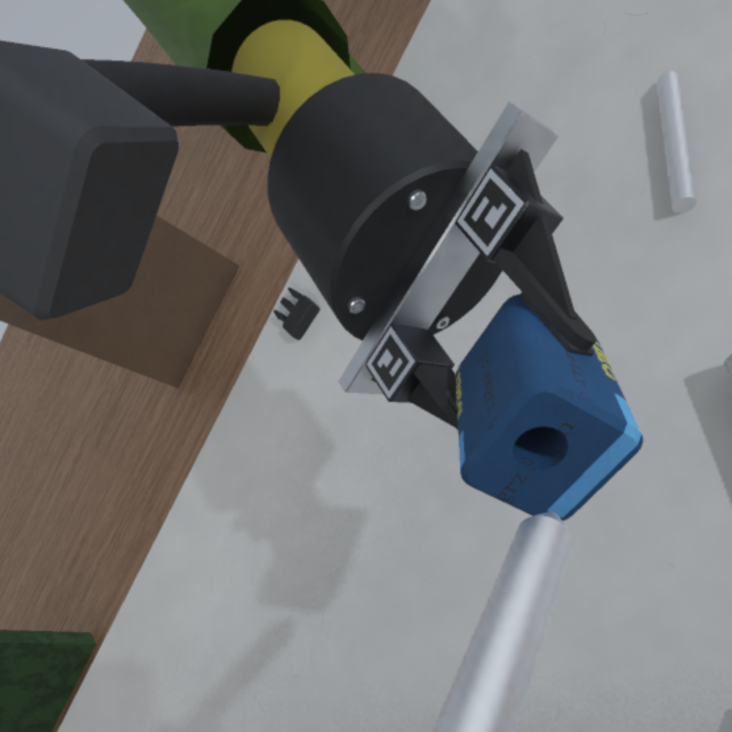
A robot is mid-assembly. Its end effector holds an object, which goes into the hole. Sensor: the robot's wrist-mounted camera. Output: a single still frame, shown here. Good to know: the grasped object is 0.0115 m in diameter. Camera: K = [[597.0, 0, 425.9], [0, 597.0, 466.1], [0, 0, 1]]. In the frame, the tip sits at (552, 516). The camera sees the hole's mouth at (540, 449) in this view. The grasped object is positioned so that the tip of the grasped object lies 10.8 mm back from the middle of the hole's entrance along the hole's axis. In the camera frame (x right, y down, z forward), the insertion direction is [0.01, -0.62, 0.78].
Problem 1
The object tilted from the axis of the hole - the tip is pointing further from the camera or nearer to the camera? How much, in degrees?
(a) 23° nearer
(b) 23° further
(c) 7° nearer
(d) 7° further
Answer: d
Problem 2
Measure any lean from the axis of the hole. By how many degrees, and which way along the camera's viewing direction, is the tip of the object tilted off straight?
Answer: 7° away from the camera
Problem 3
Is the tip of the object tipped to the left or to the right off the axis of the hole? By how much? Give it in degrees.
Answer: right, 21°
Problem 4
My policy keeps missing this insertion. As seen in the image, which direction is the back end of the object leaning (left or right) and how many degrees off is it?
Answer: Left, 21 degrees
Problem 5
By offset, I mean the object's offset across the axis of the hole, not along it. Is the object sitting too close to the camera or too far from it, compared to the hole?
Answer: Too far
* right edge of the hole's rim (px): (567, 443)
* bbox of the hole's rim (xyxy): [512, 426, 568, 470]
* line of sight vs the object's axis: 42°
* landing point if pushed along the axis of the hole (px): (545, 483)
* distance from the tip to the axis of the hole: 10 mm
